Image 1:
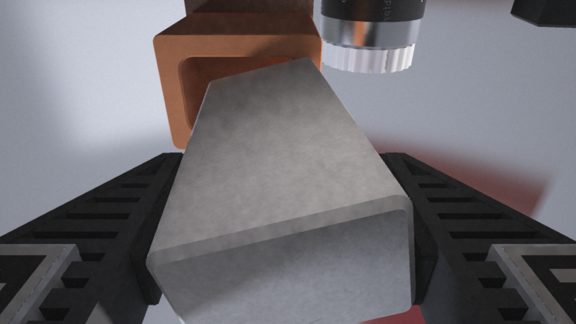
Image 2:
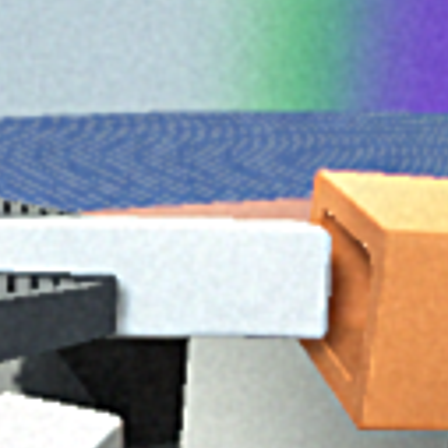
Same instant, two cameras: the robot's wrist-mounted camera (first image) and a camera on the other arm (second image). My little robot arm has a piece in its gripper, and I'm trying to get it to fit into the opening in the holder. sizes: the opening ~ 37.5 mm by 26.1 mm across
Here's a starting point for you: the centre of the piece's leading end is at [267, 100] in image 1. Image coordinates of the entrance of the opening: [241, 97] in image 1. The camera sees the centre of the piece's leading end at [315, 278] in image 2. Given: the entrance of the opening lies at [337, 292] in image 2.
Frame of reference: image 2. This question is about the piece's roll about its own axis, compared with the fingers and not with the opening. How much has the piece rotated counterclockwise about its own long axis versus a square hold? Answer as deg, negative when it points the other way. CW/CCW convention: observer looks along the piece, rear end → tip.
12.7

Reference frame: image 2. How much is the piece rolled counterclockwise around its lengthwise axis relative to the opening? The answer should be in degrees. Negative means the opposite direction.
12.6

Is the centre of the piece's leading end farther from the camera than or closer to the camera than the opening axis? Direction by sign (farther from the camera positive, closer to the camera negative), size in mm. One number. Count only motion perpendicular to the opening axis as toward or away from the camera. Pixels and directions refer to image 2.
8.2

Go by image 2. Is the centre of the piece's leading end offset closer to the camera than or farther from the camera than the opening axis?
Farther

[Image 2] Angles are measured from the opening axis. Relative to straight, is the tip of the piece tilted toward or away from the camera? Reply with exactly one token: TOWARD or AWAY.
TOWARD

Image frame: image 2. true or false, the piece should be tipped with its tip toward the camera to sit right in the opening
false

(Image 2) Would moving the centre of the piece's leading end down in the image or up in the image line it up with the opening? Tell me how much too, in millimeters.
Down, 2.8 mm

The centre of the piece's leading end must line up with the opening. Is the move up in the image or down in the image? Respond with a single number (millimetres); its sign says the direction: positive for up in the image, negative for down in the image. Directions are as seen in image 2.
-2.8

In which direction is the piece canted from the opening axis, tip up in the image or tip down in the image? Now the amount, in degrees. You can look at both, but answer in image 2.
Up, 0.4 degrees
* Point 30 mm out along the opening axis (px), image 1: [228, 141]
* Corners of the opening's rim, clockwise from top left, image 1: [177, 57], [299, 57], [297, 132], [190, 132]
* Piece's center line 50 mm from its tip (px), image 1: [279, 188]
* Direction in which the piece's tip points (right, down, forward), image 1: [-0.09, -0.49, 0.87]
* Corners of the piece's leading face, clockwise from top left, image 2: [304, 228], [331, 235], [327, 334], [301, 315]
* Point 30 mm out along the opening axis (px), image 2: [191, 288]
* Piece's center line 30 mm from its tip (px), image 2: [171, 275]
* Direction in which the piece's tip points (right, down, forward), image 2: [1.00, 0.00, 0.08]
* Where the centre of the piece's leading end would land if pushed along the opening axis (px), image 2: [325, 278]
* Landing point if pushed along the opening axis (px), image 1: [267, 97]
